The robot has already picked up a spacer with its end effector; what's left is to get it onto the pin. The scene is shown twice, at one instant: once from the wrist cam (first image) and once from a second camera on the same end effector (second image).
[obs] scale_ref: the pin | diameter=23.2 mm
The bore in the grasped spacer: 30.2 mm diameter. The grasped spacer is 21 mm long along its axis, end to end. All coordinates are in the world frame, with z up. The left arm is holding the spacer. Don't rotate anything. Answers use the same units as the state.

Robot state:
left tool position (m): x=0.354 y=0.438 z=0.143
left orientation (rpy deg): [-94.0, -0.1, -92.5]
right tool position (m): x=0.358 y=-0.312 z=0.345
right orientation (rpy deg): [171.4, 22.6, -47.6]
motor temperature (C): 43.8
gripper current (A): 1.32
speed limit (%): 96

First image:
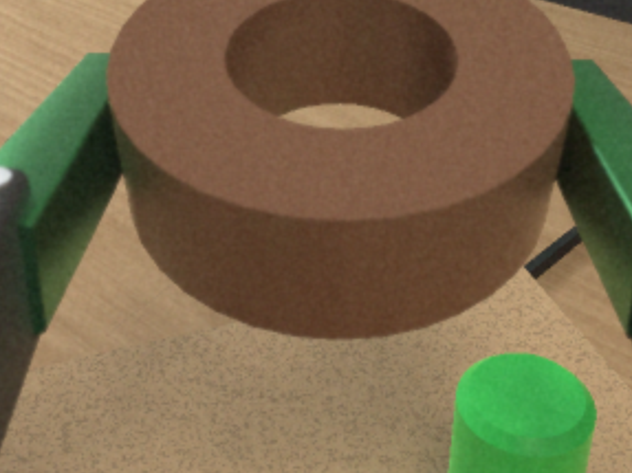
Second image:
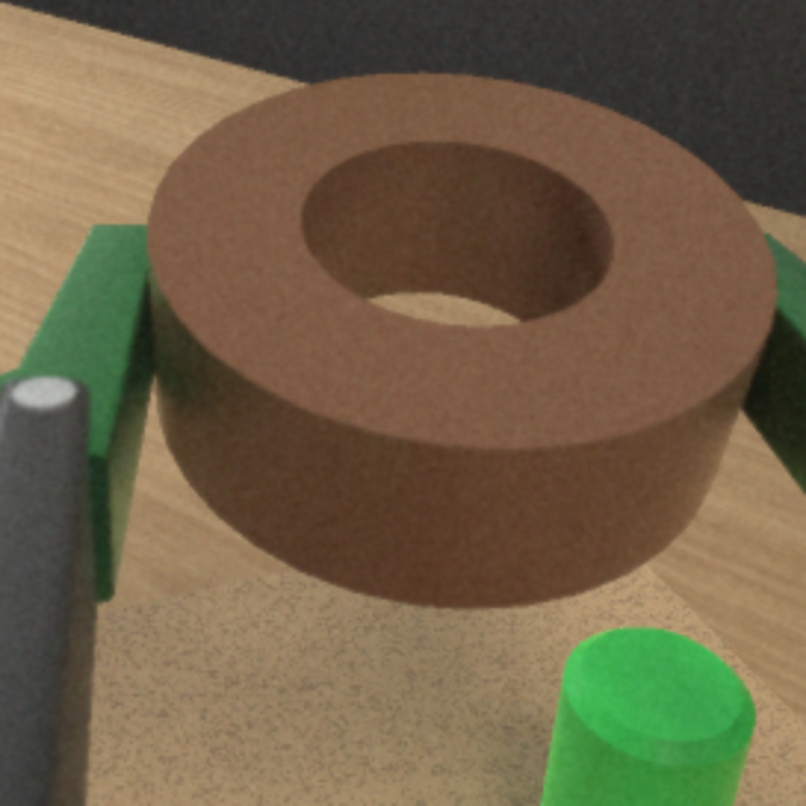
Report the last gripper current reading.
1.32 A
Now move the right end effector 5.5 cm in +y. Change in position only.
x=0.000 y=0.055 z=0.000
